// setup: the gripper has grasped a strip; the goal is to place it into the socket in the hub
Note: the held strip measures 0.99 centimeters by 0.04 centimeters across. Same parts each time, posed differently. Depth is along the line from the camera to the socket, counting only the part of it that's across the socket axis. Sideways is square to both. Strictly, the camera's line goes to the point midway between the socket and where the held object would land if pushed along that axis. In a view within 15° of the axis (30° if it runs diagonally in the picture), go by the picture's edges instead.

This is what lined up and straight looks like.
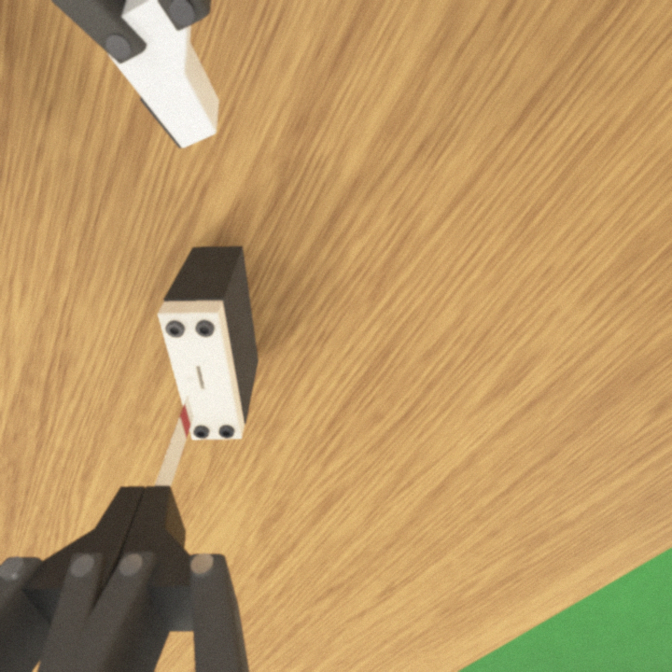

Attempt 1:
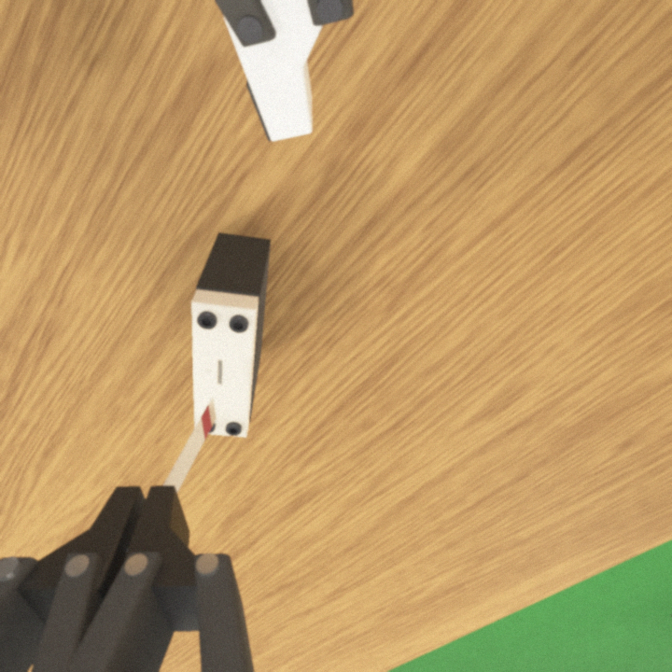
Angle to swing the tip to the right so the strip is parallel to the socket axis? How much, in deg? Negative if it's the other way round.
-11
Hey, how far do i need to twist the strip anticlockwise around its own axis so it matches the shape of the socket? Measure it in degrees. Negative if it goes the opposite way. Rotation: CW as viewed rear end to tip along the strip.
-7
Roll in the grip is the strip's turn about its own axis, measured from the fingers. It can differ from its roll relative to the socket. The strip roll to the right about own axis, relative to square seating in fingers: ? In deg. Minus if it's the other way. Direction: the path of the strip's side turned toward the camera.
3
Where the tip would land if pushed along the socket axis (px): [219, 385]

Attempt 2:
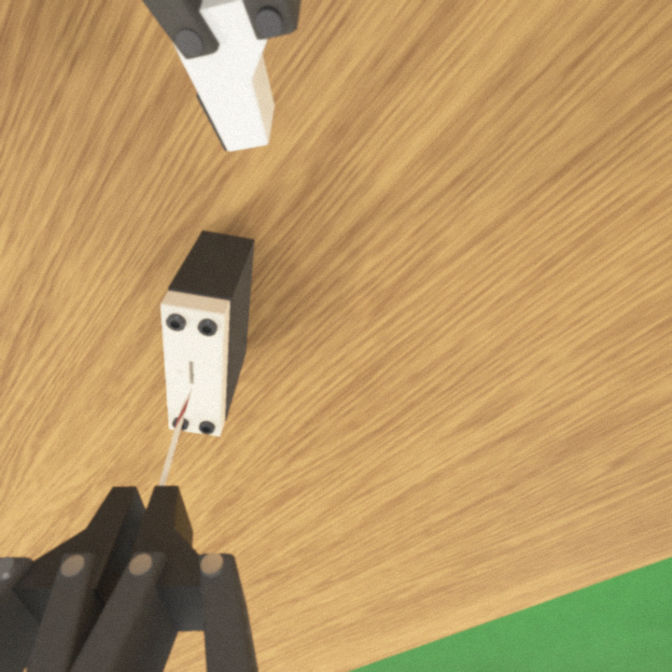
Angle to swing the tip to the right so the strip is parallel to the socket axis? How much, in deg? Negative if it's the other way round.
5
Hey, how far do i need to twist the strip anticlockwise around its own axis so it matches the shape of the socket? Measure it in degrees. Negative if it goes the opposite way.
20
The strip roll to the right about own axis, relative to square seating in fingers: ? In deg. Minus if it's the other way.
31
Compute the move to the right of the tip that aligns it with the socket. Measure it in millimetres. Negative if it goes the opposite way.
-1.6
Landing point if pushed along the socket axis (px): [196, 374]

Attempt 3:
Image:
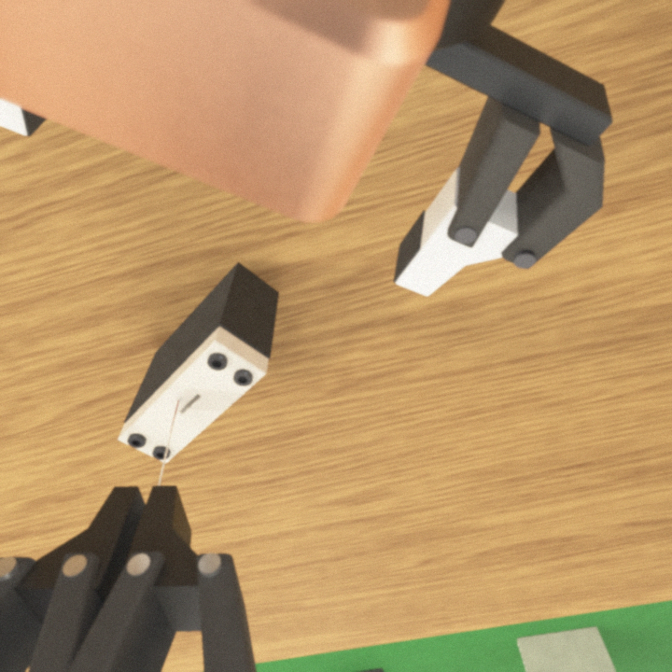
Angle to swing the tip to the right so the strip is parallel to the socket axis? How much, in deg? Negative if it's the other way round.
4
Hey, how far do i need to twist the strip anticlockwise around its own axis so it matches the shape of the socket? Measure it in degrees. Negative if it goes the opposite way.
-22
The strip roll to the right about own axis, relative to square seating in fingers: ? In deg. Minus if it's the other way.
22
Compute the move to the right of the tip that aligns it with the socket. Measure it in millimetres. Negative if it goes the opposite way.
3.9
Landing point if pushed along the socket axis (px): [179, 398]

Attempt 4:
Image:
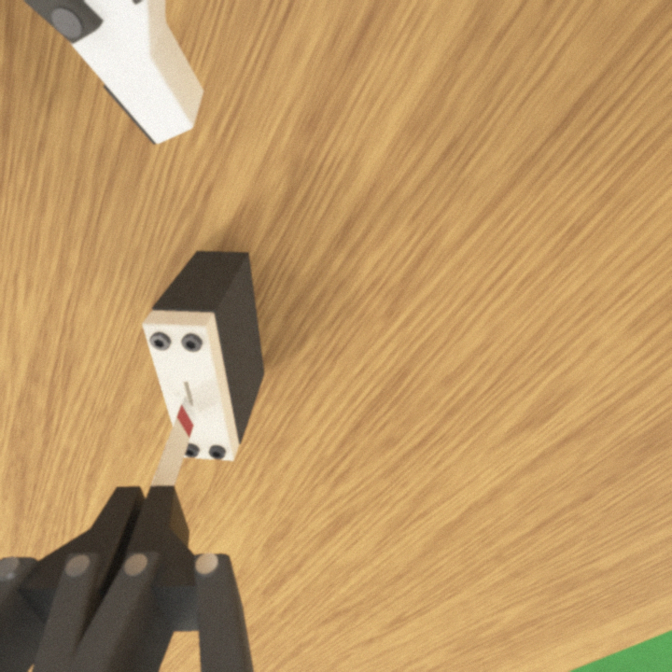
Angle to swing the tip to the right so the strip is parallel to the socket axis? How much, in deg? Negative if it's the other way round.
5
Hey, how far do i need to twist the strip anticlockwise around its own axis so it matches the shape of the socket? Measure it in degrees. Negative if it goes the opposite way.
-13
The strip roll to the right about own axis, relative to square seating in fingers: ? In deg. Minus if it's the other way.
-13
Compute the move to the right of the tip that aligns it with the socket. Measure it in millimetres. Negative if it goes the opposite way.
-2.3
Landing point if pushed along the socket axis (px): [191, 403]
